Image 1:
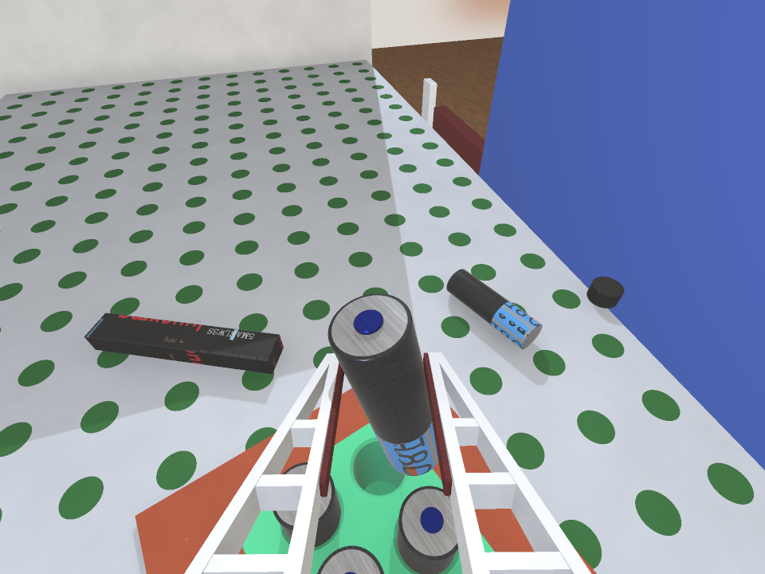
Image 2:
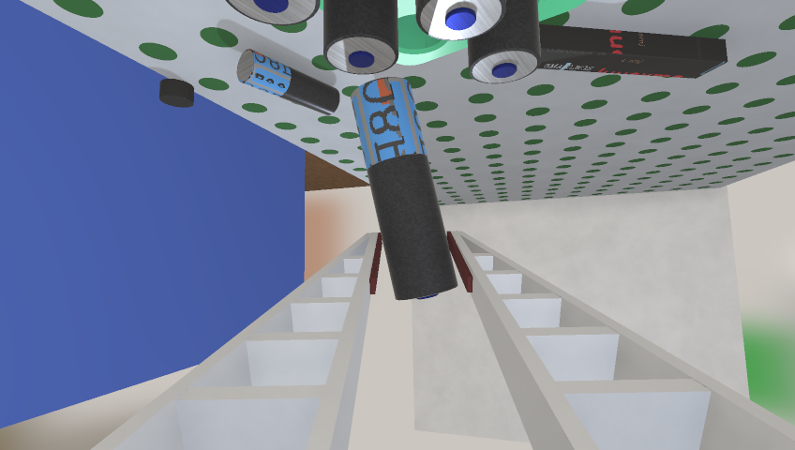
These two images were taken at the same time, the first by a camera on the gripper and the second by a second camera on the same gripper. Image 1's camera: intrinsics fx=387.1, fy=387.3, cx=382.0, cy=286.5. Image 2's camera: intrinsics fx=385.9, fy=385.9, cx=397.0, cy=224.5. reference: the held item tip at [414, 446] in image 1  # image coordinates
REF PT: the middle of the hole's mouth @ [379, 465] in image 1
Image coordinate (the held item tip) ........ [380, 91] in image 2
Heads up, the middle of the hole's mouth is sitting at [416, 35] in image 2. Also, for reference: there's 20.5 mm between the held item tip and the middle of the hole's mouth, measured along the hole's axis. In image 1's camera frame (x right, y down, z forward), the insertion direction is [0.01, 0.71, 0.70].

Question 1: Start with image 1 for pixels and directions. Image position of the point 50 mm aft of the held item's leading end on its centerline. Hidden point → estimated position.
[385, 369]

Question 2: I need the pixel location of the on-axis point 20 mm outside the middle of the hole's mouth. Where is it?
[378, 444]

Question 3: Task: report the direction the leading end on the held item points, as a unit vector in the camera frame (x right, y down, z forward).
[0.21, 0.70, 0.68]

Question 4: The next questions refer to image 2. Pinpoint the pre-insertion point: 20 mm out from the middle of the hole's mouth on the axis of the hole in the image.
[417, 90]

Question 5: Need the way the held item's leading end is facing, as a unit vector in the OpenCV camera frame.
[-0.22, -0.97, 0.09]

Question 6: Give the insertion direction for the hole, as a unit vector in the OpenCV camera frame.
[-0.02, -0.99, 0.10]

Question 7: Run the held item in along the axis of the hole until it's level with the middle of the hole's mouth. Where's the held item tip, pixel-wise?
[379, 35]

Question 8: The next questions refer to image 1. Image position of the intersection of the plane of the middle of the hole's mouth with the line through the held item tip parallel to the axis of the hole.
[411, 467]

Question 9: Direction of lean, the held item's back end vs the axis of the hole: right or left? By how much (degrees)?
Left, 12°

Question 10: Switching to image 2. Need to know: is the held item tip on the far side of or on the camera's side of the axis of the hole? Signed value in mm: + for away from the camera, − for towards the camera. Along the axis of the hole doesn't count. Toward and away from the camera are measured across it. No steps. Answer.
-0.9

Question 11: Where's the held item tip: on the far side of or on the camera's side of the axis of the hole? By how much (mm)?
Camera's side, 0.9 mm

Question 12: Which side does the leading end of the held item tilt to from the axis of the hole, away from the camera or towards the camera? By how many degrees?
Towards, 1°

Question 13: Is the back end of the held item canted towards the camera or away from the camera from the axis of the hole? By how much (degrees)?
Away, 1°
